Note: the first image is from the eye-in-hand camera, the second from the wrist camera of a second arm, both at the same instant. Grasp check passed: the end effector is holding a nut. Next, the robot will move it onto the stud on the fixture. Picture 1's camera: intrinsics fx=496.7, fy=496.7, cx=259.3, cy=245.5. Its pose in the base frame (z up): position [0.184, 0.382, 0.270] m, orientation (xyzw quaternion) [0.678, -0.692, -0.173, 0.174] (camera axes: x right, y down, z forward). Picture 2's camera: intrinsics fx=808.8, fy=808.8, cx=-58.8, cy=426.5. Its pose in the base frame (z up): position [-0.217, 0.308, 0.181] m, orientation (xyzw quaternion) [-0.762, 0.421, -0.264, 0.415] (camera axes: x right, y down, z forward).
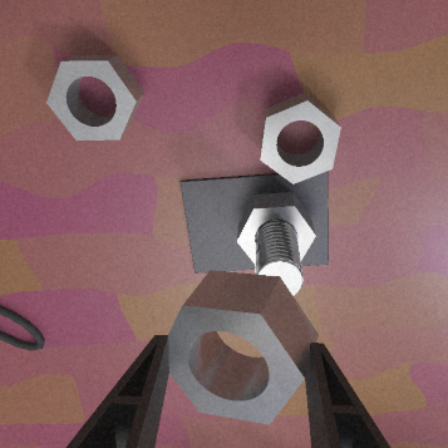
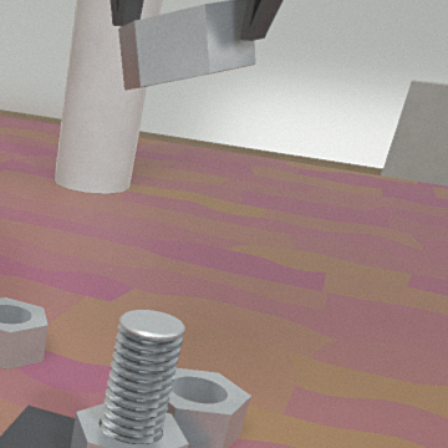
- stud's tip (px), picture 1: [279, 281]
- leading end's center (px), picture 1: [249, 325]
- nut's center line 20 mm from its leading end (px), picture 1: [228, 366]
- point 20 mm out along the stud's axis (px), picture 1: [281, 305]
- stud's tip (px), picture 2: [152, 321]
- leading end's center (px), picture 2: [187, 78]
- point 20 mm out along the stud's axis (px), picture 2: [163, 268]
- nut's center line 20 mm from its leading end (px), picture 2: [182, 14]
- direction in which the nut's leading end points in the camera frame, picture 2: [0.19, 0.92, 0.35]
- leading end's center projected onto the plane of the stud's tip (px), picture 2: [146, 287]
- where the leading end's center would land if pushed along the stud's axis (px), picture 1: [251, 221]
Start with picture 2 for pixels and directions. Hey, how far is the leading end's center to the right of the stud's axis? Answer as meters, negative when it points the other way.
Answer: -0.0045
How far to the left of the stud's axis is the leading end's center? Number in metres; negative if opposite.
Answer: 0.0045
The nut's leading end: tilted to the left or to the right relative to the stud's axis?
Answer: right
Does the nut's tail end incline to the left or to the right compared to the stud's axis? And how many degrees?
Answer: left, 16°
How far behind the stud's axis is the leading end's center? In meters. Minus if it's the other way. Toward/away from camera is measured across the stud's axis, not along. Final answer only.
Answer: 0.0344
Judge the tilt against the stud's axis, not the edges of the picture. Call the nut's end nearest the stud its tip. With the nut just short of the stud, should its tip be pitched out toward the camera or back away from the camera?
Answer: Back away from the camera
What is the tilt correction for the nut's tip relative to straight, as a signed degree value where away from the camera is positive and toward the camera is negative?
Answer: +6°
